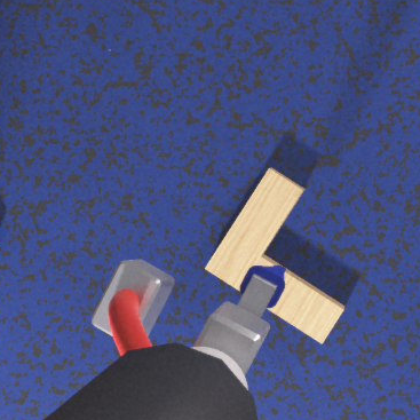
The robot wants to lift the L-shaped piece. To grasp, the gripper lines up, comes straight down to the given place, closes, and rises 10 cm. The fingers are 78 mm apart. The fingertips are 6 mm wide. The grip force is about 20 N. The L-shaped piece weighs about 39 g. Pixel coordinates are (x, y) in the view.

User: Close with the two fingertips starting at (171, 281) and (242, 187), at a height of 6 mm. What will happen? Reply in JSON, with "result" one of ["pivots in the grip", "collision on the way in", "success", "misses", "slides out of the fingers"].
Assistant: {"result": "misses"}
